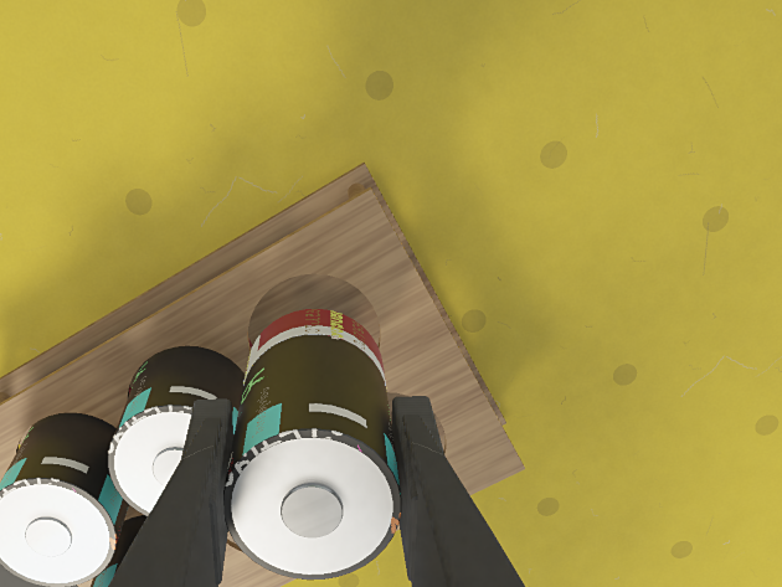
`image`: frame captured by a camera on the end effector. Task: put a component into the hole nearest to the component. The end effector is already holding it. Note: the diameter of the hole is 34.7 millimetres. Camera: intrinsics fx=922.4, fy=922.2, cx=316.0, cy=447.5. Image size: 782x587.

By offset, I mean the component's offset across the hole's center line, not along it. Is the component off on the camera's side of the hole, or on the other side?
the other side
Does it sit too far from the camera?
Yes.
